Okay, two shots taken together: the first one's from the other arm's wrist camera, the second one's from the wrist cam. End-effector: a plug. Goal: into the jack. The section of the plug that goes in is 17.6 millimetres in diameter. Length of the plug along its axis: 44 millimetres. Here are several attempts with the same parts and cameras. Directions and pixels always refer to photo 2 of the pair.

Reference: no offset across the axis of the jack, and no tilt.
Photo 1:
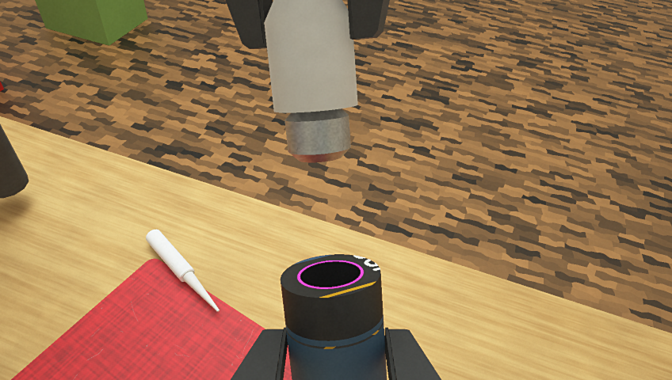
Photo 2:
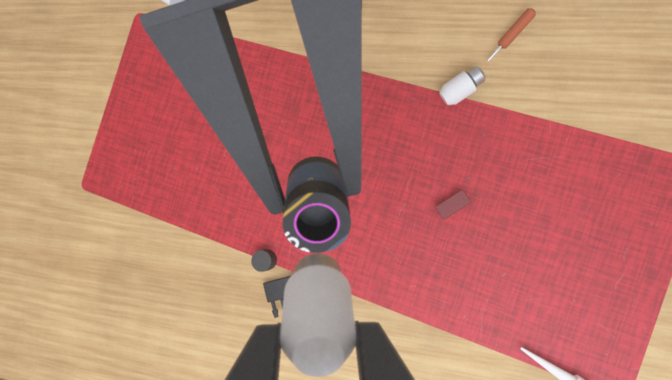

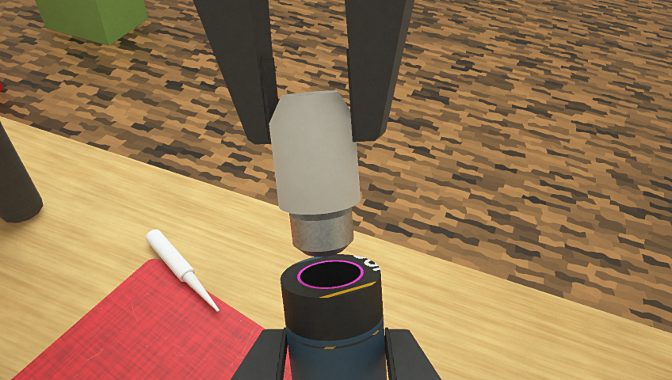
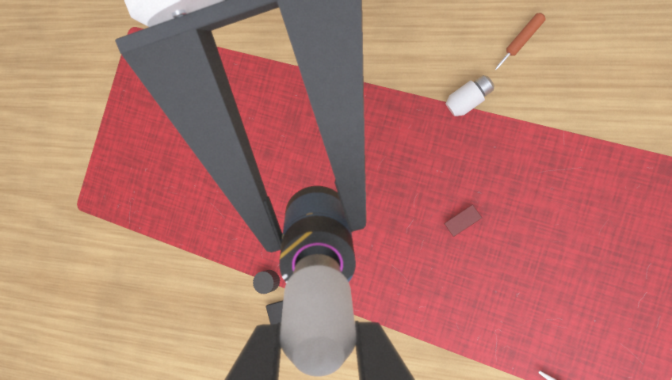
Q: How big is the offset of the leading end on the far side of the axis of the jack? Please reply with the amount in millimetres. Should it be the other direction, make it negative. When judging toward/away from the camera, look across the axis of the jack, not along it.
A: -3.8
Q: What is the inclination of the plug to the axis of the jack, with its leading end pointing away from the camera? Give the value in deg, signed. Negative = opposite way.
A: 0.3
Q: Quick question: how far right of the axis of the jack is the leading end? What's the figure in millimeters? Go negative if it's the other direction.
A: -0.2
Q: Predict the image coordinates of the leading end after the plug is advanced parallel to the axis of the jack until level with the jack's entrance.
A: (317,256)
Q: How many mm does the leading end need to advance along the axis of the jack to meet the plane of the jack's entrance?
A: 9.7 mm

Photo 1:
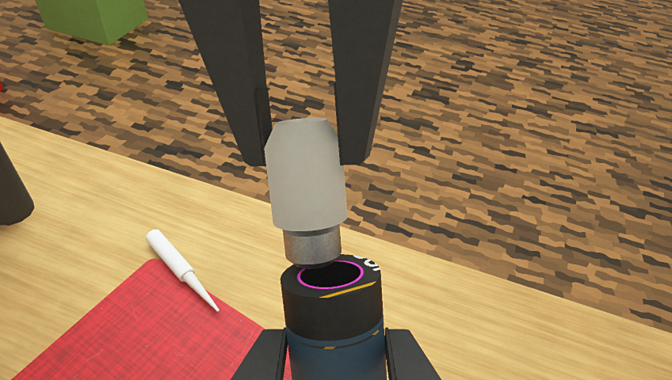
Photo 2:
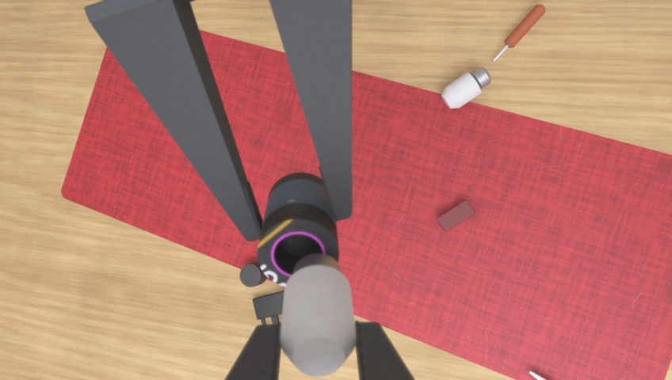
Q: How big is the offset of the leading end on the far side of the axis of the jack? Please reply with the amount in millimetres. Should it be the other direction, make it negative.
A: 5.3
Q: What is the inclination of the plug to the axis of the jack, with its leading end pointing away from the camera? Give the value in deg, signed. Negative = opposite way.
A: 0.0
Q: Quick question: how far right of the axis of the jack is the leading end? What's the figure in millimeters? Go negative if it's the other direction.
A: 7.1
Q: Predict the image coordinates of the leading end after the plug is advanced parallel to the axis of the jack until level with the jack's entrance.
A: (317,267)
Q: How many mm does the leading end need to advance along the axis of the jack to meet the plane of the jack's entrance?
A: 1.4 mm

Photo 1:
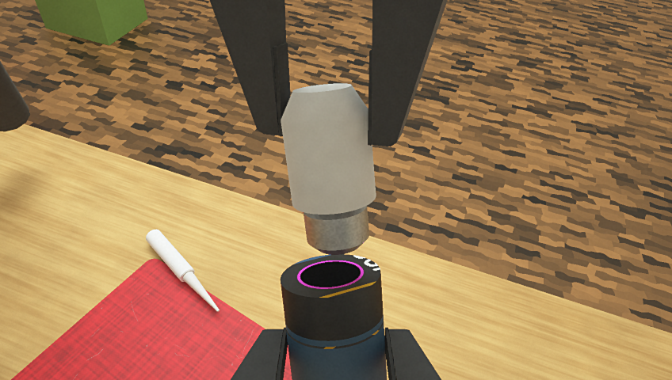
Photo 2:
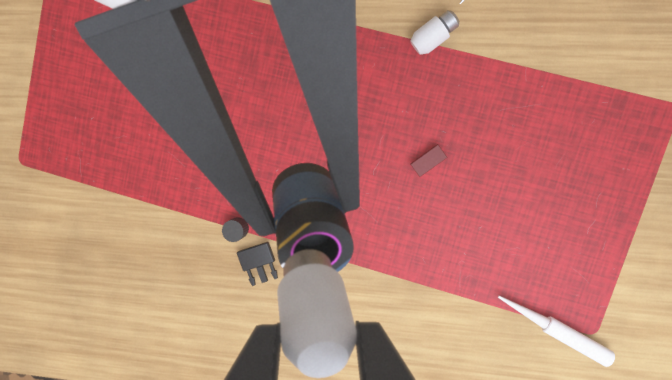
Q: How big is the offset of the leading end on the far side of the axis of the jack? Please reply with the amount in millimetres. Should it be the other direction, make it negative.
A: -4.8
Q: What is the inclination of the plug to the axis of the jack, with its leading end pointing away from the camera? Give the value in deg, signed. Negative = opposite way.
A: 4.4
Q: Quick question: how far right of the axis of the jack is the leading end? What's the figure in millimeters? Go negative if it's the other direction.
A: -4.4
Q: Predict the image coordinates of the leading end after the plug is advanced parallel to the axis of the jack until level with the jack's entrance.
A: (303,244)
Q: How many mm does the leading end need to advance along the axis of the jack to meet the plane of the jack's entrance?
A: 11.2 mm
